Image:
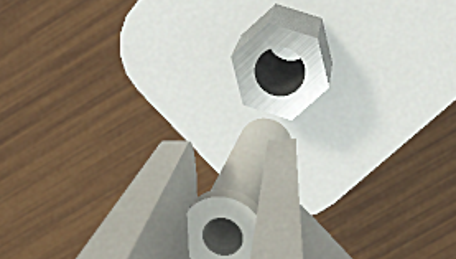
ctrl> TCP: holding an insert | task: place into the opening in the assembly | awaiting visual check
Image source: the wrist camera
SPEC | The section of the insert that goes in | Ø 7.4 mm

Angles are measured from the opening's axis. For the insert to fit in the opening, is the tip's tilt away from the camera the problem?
No
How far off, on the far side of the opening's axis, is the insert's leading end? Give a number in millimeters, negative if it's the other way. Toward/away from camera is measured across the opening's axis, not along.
6
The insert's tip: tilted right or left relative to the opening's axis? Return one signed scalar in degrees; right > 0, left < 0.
4
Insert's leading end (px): (265, 143)
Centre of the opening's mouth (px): (279, 71)
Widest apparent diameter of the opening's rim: 51 px
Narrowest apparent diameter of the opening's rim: 49 px
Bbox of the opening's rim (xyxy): [254, 47, 305, 96]
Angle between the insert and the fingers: 12 degrees
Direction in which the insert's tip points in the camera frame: [0.16, -0.25, 0.95]
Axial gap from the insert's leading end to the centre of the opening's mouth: 16 mm
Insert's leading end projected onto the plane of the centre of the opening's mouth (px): (276, 107)
